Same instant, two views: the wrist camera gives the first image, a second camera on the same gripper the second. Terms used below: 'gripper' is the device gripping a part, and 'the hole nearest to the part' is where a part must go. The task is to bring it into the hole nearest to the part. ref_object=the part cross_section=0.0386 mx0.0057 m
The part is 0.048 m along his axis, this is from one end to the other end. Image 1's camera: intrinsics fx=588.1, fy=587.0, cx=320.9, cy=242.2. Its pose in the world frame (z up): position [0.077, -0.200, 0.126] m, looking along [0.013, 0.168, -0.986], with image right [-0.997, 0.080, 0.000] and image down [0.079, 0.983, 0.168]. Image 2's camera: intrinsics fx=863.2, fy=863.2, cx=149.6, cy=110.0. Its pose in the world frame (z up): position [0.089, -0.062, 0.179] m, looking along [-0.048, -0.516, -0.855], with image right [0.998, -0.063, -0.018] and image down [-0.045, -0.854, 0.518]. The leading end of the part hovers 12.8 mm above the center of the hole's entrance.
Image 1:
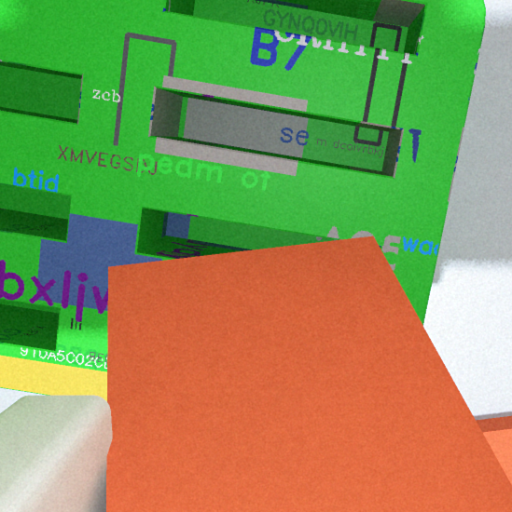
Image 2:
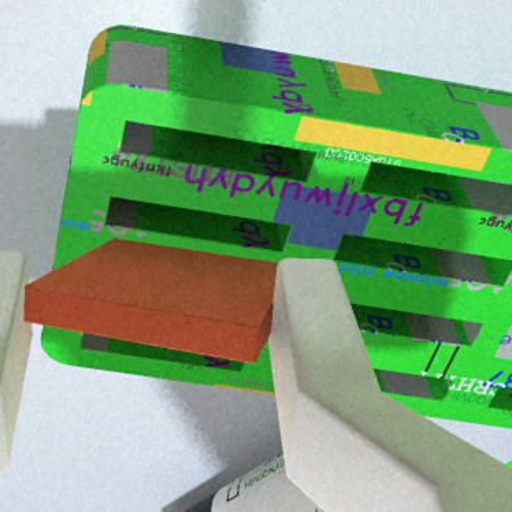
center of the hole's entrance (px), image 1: x=258, y=250
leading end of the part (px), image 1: x=248, y=264
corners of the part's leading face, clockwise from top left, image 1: x=108, y=265, x=373, y=235, x=368, y=263, x=114, y=296
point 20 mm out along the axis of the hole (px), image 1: x=242, y=276
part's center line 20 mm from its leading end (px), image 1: x=276, y=368
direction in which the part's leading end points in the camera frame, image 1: [-0.27, -0.61, 0.75]
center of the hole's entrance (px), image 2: x=198, y=225
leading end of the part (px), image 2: x=200, y=264
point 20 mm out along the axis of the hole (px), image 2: x=201, y=287
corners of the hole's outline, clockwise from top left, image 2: x=110, y=197, x=291, y=226, x=282, y=252, x=105, y=224
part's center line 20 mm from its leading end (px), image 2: x=177, y=285
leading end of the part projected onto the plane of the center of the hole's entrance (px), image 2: x=198, y=225
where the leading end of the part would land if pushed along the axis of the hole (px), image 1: x=257, y=249
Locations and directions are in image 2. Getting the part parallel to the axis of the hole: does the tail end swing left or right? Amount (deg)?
13° right
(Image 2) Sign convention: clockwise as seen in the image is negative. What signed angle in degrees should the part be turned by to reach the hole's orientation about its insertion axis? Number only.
-10
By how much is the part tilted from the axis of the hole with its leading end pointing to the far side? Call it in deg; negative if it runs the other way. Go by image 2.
30
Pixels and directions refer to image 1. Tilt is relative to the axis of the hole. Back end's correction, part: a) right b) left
b
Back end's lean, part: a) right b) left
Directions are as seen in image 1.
a
